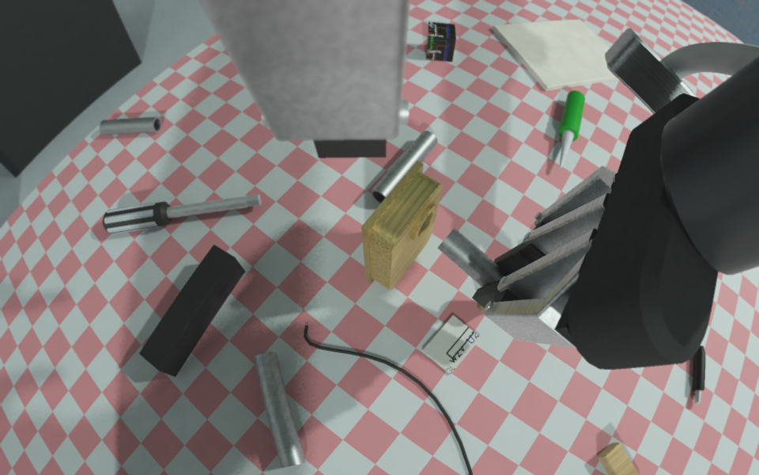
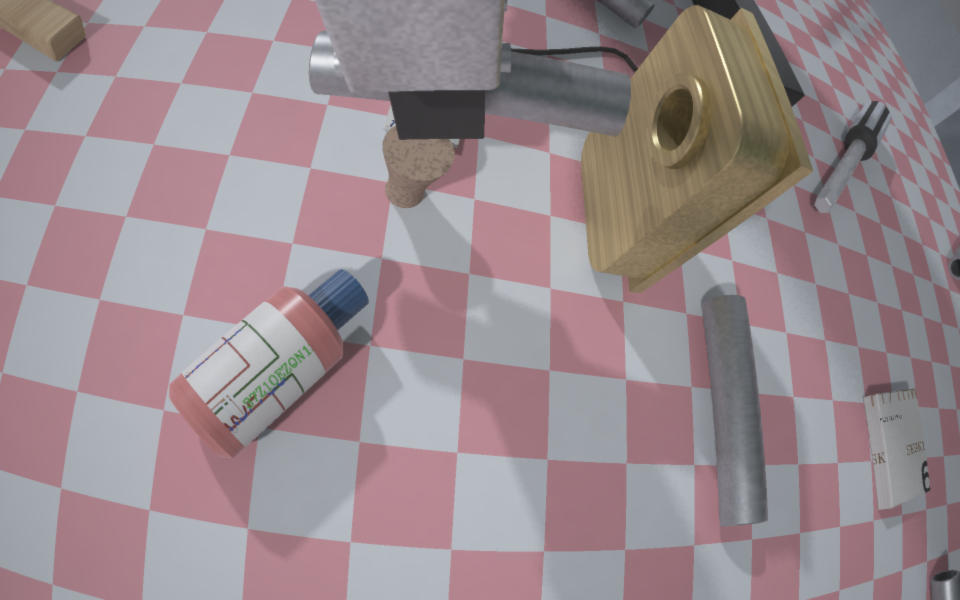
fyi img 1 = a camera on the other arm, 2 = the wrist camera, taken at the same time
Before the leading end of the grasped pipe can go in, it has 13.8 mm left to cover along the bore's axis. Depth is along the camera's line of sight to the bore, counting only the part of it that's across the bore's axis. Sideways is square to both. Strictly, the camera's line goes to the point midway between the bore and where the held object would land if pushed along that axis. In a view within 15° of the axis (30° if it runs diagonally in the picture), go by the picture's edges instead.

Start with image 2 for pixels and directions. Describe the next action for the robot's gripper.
Tilt the grasped pipe's tail end 4° toward the top of the picture and 11° to the near side, pivoting on its tip. Move the grasped pipe 0.7 mm toward the top of the picture and 1.3 mm to the near side. Then push it straight in.
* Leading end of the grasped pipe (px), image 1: [445, 237]
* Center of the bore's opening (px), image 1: [426, 223]
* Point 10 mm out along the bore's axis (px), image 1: [441, 232]
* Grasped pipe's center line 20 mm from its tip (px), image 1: [472, 260]
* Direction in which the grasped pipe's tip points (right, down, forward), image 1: [-0.75, -0.65, 0.13]
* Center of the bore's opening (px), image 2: [671, 118]
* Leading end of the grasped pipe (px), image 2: [620, 105]
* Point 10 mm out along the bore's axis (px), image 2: [637, 107]
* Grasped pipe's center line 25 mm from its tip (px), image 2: [517, 85]
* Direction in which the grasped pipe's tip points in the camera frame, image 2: [0.99, 0.14, 0.06]
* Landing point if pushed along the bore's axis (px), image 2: [668, 120]
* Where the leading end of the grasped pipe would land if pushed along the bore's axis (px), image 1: [425, 225]
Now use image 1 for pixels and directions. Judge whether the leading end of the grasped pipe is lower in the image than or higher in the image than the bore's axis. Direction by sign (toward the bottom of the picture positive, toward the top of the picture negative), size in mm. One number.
+1.1
